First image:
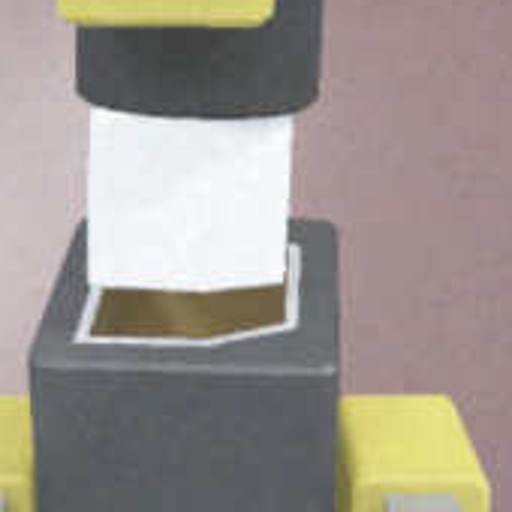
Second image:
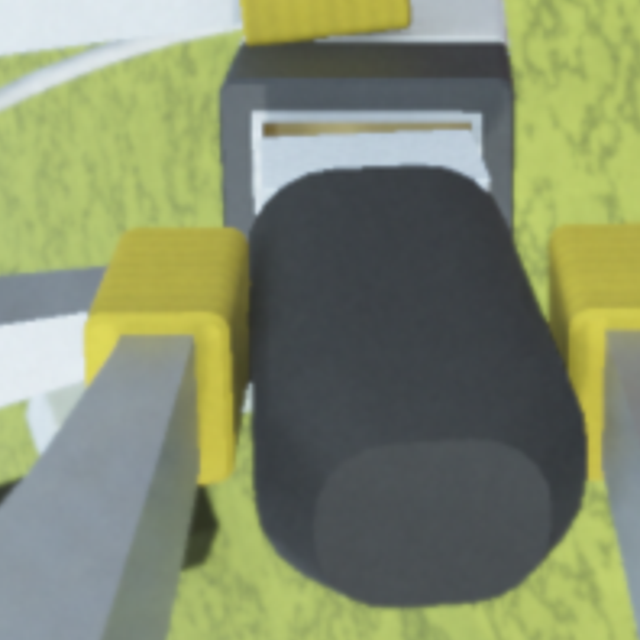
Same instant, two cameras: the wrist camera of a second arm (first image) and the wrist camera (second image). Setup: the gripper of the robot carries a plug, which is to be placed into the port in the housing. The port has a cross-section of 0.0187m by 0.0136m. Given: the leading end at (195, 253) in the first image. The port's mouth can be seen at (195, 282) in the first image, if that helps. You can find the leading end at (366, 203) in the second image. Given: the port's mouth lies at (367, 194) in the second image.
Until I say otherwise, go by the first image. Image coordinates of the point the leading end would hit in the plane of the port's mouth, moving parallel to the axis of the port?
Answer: (195, 282)

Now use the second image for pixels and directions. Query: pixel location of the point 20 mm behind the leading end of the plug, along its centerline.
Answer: (387, 303)

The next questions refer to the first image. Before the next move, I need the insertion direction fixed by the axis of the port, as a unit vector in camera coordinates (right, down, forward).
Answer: [0.01, 0.91, 0.41]

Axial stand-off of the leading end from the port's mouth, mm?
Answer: 2.4 mm

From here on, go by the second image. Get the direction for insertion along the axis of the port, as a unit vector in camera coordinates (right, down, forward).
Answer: [0.04, -0.27, 0.96]

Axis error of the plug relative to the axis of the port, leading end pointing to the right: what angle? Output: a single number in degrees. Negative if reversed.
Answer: -7.5

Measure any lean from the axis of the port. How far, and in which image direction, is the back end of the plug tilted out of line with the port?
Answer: 7.5° to the right

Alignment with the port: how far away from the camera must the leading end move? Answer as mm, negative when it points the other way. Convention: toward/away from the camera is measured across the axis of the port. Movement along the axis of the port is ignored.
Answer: 0.0

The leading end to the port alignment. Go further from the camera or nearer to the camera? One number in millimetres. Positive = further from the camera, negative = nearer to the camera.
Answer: 0.0

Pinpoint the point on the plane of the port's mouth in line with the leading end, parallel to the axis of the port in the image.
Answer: (367, 193)

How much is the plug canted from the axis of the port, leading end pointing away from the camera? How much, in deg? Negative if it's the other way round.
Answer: -0.6

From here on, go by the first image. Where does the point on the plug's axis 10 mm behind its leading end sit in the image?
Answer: (199, 120)

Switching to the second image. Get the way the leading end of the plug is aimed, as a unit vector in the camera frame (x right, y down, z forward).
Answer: [-0.09, -0.29, 0.95]
